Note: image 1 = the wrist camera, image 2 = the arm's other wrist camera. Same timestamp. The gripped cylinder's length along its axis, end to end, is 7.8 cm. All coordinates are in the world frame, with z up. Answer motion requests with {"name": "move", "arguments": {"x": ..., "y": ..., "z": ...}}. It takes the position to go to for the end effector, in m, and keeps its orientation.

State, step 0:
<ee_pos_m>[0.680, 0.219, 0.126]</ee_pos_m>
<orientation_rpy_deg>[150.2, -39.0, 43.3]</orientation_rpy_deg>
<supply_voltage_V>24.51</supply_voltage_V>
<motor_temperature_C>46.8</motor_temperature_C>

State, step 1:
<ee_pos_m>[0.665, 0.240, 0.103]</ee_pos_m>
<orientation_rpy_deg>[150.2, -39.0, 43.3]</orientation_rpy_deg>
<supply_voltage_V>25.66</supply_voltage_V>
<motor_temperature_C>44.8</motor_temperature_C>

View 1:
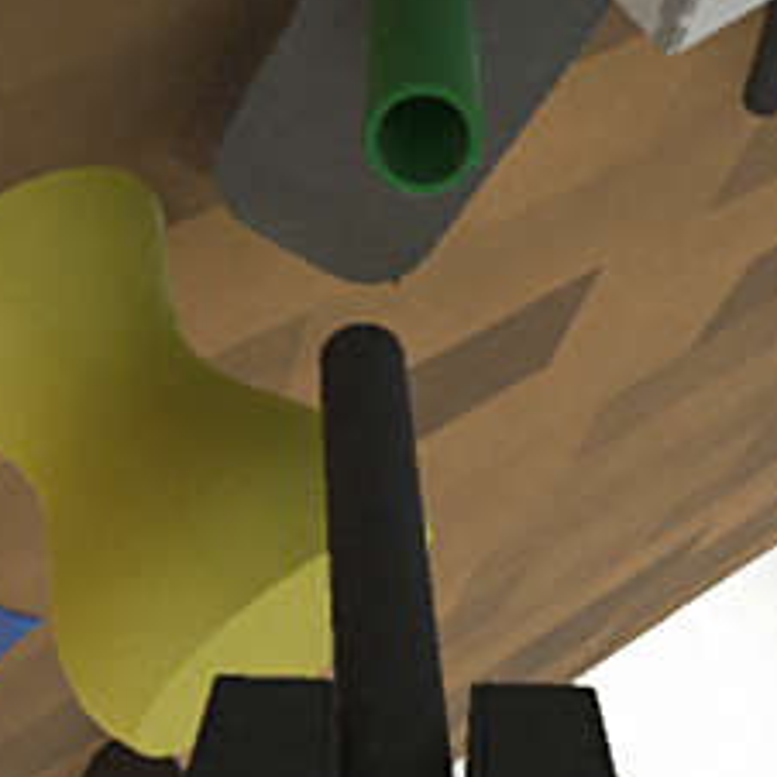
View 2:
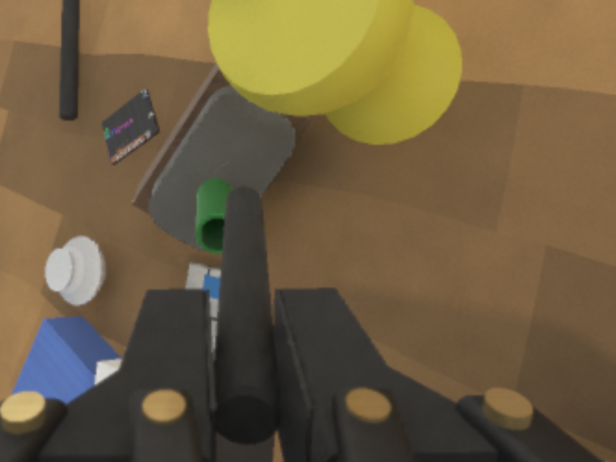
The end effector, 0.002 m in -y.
{"name": "move", "arguments": {"x": 0.665, "y": 0.238, "z": 0.103}}

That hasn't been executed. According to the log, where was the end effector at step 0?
[0.680, 0.219, 0.126]

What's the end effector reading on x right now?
0.665 m
